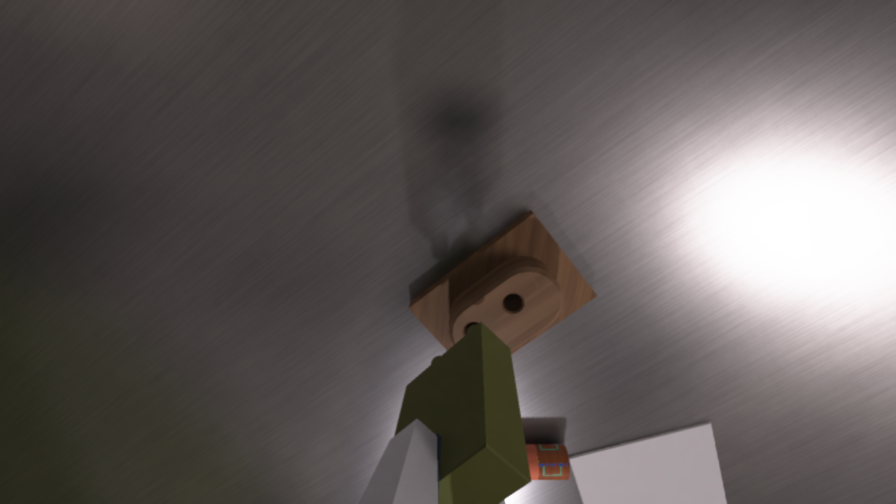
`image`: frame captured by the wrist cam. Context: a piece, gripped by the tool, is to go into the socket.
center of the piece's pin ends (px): x=458, y=347
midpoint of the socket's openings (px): x=492, y=317
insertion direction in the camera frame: [0.03, -0.30, 0.95]
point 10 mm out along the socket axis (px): x=495, y=330
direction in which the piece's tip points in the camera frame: [0.06, -0.32, 0.95]
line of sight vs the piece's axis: 32 deg
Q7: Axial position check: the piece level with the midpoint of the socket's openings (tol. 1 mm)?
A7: no
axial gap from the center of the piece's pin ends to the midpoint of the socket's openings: 7.4 mm
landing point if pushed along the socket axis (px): x=458, y=337
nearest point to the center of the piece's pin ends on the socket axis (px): x=494, y=327
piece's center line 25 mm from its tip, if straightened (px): x=458, y=391
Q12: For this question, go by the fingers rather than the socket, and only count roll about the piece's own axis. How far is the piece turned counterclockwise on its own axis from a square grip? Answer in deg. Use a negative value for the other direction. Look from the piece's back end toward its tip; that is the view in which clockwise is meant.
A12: +2
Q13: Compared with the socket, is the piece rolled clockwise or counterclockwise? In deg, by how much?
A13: 6 deg counterclockwise
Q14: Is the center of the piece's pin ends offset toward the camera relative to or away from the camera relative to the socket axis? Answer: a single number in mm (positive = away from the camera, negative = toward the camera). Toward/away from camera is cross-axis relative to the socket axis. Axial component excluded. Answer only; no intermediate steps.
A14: +6.9
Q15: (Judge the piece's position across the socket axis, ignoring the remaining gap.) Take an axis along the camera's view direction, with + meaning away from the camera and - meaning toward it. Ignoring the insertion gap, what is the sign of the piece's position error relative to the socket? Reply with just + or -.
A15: +
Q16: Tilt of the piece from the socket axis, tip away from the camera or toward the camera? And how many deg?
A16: 1 deg toward
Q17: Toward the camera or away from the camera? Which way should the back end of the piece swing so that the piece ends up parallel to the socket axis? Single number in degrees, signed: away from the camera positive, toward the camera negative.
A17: -1
